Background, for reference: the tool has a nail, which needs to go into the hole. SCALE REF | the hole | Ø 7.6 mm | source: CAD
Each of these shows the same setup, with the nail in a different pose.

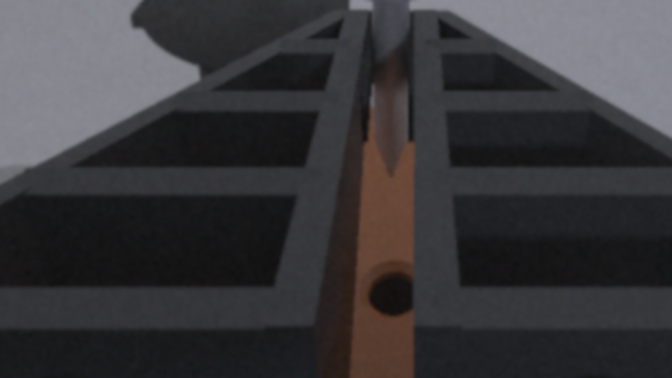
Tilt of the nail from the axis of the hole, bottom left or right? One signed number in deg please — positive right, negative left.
-2
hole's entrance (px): (393, 287)

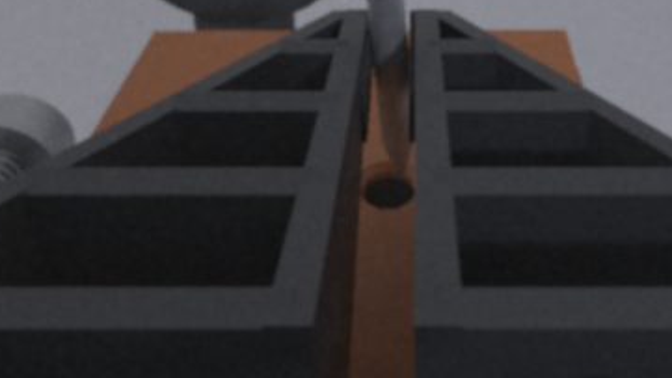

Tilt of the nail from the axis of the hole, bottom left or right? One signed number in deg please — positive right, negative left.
+3
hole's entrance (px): (388, 184)

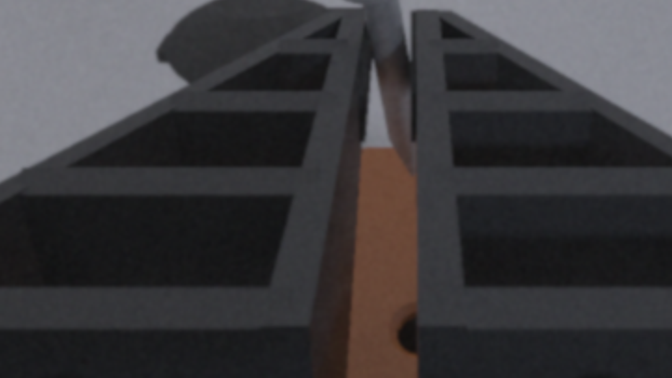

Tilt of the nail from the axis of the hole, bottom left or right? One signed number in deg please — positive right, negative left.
+5
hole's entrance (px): (420, 327)

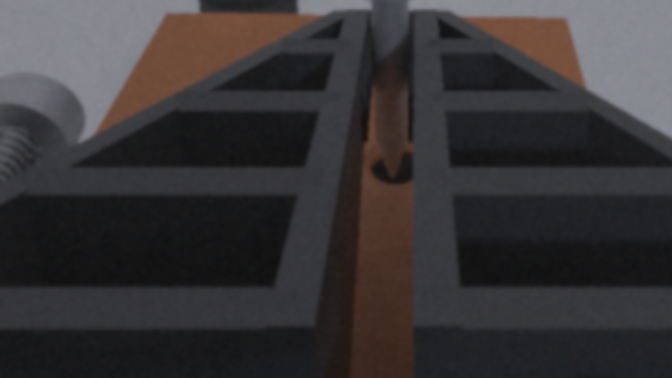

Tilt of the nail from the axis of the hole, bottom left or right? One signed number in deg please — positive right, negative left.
0
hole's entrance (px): (396, 160)

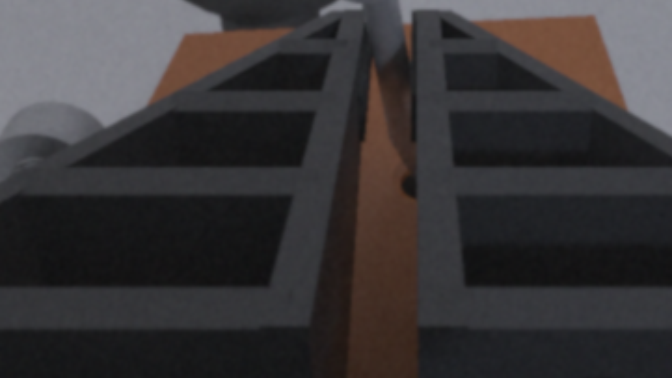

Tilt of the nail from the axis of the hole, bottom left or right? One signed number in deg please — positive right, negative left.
+5
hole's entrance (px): (426, 175)

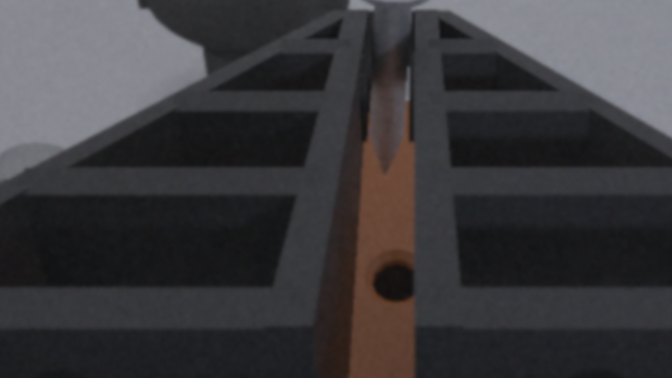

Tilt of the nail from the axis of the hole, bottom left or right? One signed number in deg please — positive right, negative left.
-3
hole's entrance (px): (396, 275)

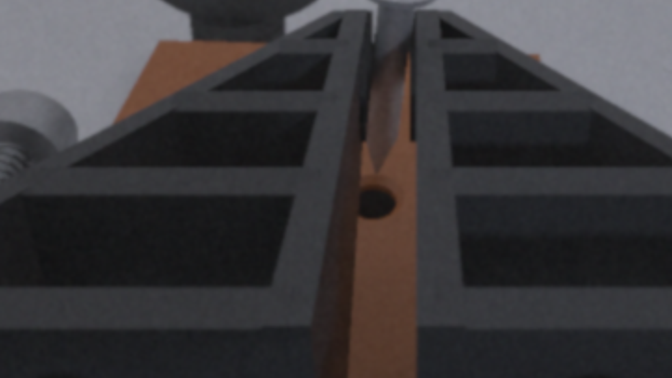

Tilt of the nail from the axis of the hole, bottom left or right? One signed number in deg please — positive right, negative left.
-5
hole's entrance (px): (373, 196)

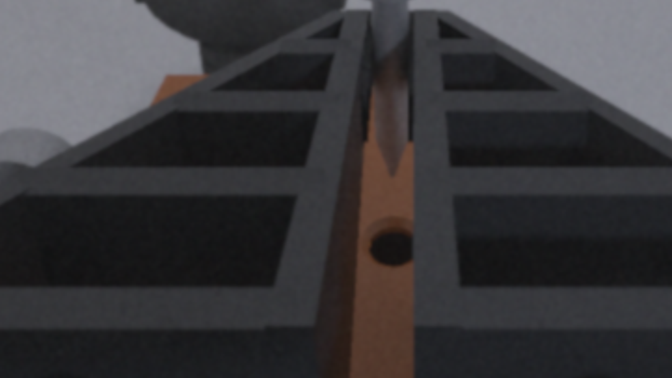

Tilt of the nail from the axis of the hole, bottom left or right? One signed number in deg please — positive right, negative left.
0
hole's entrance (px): (393, 241)
